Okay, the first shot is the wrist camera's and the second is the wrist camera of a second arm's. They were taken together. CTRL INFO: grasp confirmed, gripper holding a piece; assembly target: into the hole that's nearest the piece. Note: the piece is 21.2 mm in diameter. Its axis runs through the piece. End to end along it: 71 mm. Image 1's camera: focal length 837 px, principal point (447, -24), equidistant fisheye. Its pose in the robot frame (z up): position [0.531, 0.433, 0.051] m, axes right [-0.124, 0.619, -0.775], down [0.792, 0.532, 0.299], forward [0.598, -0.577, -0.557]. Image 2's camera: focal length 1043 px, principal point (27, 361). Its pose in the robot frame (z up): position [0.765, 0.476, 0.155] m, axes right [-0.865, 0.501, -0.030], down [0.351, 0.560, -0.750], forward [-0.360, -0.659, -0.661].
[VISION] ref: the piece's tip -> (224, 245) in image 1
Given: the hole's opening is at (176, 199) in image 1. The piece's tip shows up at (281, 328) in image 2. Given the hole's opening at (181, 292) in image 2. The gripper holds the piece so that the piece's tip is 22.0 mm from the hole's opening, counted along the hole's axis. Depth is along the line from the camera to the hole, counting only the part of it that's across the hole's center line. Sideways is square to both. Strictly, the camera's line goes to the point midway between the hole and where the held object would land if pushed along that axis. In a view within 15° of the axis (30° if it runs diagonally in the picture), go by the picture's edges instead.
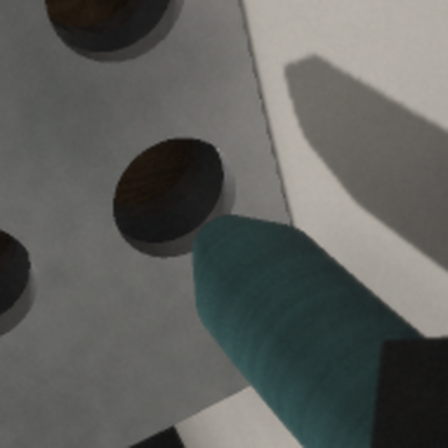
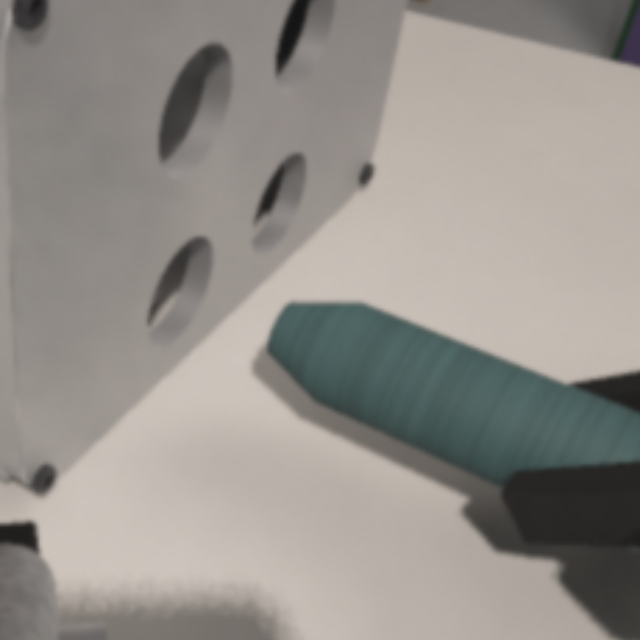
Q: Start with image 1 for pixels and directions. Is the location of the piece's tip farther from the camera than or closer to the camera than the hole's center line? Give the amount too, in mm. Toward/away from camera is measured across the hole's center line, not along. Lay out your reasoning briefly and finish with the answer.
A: Image 1: tip at (224, 245), hole at (176, 199)
Image 2: tip at (281, 328), hole at (181, 292)
Let g be the gap along the axis, d the offset away from image 1's camera, and s the offset to the right in image 1
s ≈ 1.0 mm
In image 1 it looks 10.6 mm out along the axis: 0.56 g + 0.83 d = 10.6
In image 2 it looks 20.9 mm out along the axis: 0.92 g - 0.19 d + 0.35 s = 20.9
Solving: g = 21.9 mm, d = -2.0 mm
Answer: 2.0 mm closer
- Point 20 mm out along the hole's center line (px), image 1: (221, 251)
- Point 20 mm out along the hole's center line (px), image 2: (266, 329)
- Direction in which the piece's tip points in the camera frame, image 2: [-0.77, -0.40, 0.49]
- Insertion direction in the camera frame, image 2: [-0.77, -0.40, 0.49]
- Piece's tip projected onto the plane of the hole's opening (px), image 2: (187, 287)
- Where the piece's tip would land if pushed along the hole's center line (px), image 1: (174, 188)
